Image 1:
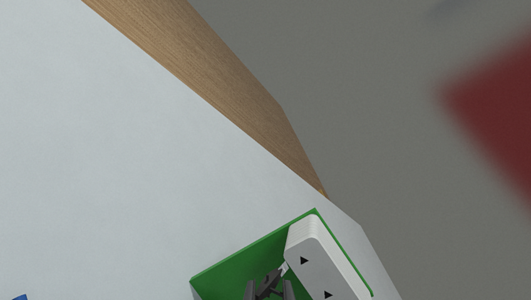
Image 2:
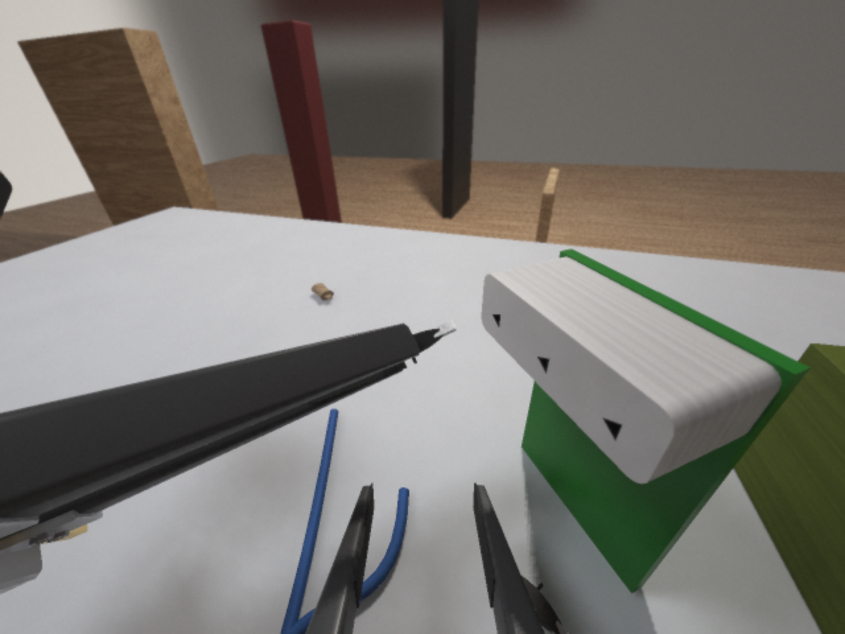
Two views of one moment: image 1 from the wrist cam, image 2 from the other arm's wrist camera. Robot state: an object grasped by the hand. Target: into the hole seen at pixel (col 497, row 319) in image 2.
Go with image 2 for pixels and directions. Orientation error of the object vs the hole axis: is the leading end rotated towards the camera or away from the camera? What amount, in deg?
20.6 degrees towards
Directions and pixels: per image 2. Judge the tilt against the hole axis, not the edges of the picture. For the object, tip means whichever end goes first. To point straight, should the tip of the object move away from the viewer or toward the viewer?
away
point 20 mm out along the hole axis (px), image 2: [447, 332]
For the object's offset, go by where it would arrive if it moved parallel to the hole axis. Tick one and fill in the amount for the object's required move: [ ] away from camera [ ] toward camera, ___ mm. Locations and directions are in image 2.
Toward camera, 10.4 mm
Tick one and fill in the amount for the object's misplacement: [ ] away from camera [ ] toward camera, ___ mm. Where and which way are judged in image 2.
Away from camera, 10.4 mm
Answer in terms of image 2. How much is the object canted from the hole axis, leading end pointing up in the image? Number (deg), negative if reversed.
9.8
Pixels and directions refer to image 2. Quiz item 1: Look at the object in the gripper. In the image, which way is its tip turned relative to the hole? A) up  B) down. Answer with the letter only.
A
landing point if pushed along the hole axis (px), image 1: [287, 252]
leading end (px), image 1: [285, 264]
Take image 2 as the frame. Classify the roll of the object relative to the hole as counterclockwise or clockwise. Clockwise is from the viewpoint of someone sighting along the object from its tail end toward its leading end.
clockwise
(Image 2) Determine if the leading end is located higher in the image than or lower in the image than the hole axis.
higher
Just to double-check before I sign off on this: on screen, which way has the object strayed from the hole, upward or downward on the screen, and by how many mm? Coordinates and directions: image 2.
Upward, 1.5 mm
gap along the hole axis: 12.5 mm
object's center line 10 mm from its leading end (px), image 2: [430, 337]
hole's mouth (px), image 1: [303, 260]
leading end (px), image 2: [454, 326]
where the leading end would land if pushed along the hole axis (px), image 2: [483, 318]
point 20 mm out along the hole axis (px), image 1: [301, 282]
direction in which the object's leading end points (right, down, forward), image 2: [0.91, -0.42, -0.06]
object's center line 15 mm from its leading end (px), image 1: [271, 280]
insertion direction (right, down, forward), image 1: [0.18, -0.19, 0.97]
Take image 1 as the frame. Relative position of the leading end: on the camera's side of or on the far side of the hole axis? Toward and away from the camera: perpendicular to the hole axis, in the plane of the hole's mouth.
camera's side
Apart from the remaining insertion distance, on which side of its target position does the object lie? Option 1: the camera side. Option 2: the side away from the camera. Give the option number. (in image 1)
1
